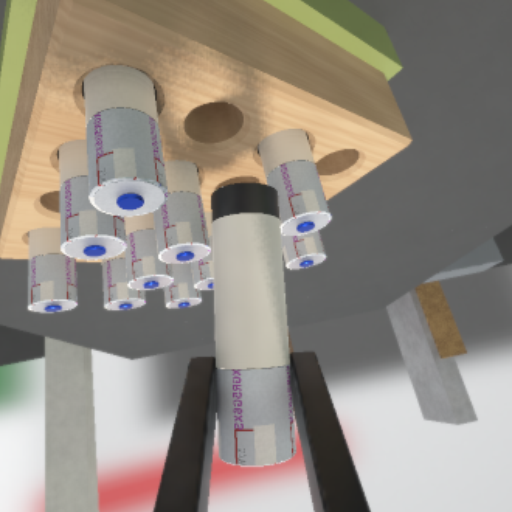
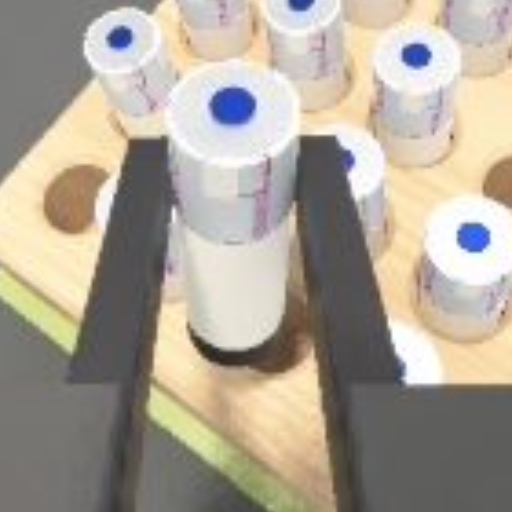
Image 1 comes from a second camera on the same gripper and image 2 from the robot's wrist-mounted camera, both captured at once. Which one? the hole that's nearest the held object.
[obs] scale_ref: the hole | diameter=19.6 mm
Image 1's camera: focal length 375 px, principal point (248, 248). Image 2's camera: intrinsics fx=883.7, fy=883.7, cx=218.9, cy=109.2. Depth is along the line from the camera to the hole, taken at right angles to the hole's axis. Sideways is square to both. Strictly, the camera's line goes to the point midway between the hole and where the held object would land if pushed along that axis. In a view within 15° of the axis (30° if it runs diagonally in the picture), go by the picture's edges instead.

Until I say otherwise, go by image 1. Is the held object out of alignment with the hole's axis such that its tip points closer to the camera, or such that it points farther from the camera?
Closer
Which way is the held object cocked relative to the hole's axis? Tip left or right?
Right
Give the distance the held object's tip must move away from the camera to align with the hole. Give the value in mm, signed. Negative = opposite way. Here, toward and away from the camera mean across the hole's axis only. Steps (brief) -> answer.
Image 1: tip at (244, 194), hole at (215, 128)
Image 2: tip at (234, 323), hole at (271, 327)
Let g be the gap along the axis, d the offset away from image 1's camera, and s the offset to the right in image 1
s ≈ 4.5 mm
In image 1 it looks 18.2 mm out along the axis: 0.78 g + 0.63 d - 0.01 s = 18.2
In image 2 it looks 3.3 mm out along the axis: 0.31 g + 0.92 d + 0.26 s = 3.3
Solving: g = 29.6 mm, d = -7.6 mm
Answer: 7.6
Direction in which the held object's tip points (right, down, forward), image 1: [-0.05, -0.97, 0.22]
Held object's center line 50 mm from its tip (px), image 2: (233, 173)
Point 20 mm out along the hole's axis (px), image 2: (260, 298)
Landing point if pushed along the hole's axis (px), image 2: (254, 363)
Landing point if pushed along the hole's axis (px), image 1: (225, 109)
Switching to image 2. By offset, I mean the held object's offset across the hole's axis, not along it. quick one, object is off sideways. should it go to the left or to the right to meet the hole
to the right
